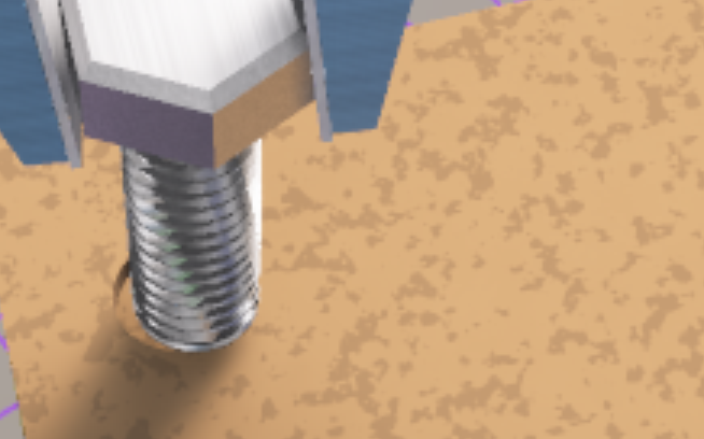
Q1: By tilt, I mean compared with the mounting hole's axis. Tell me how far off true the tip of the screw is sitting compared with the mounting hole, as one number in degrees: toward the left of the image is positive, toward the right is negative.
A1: 6°
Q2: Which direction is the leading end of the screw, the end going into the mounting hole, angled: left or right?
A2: left
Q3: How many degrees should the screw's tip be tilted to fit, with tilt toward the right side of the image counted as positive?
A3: 6°
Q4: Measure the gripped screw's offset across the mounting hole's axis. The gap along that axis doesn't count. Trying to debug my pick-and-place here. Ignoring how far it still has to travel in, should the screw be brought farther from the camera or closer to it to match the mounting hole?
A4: Farther
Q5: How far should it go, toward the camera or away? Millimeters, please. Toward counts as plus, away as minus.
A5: -1.9 mm
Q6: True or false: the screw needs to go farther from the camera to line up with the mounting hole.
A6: True
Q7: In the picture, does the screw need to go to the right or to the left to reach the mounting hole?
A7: It needs to go to the left.
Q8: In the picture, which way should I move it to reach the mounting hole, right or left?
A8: left
